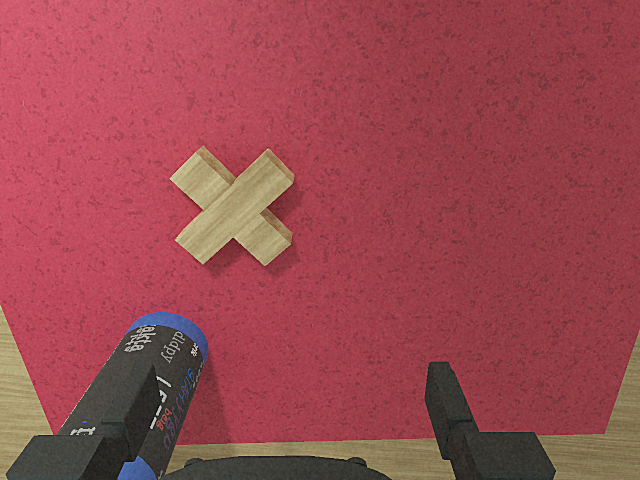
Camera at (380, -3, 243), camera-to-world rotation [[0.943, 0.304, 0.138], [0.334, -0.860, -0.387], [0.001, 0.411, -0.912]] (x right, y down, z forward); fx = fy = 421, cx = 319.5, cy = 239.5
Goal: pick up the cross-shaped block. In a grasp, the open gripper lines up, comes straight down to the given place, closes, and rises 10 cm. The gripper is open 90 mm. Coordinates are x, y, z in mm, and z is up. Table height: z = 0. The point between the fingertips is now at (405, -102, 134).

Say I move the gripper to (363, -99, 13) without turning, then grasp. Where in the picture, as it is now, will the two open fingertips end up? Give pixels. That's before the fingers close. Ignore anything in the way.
(158, 210) and (313, 209)

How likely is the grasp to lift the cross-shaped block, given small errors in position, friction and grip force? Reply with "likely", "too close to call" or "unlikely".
likely

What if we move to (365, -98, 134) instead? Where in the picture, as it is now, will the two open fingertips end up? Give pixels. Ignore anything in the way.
(34, 341) and (315, 339)

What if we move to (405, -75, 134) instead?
(174, 318) and (464, 316)

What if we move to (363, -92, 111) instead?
(69, 289) and (318, 287)
